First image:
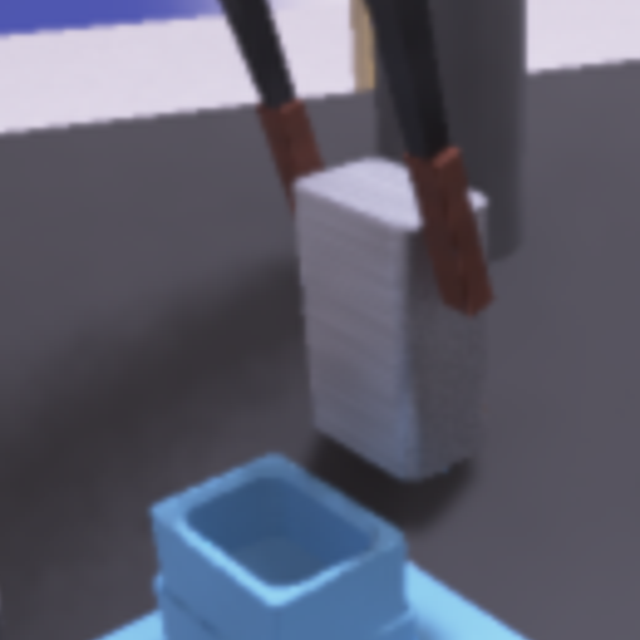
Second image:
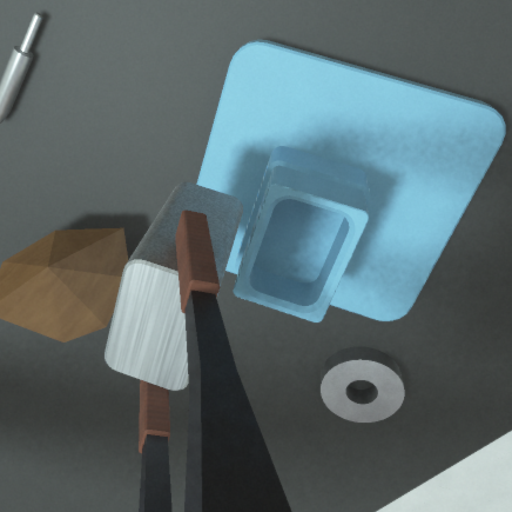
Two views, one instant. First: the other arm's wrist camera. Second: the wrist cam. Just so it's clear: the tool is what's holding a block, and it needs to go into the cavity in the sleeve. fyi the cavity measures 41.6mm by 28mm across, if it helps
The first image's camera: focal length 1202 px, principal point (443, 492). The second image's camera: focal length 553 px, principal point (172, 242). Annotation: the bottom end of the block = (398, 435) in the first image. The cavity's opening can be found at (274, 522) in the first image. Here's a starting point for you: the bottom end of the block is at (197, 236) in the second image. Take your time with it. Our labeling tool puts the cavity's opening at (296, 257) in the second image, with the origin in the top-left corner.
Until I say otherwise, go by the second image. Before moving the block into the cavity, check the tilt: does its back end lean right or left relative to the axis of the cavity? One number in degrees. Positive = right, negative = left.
0.0

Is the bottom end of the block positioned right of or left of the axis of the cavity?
Left

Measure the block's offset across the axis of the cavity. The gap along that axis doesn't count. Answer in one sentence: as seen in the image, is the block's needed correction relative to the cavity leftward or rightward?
Its needed correction is rightward.

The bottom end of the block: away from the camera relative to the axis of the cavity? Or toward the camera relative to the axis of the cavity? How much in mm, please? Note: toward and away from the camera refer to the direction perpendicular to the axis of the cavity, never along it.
Toward, 2.4 mm

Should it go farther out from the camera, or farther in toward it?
Farther out from the camera, 2.4 mm.
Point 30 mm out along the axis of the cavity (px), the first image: (262, 405)
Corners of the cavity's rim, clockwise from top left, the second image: (278, 196), (354, 220), (313, 312), (244, 290)
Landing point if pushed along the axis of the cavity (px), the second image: (201, 228)
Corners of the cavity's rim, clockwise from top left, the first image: (171, 508), (271, 464), (382, 535), (278, 589)
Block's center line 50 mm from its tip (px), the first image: (389, 235)
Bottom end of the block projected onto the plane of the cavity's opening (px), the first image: (399, 460)
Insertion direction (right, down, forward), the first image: [0.01, 0.84, 0.55]
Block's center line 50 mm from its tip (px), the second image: (165, 309)
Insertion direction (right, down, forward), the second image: [0.23, -0.44, 0.87]
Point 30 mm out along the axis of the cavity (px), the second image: (293, 299)
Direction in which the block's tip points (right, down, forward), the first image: [0.01, 0.84, 0.55]
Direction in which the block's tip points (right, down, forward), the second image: [0.23, -0.44, 0.87]
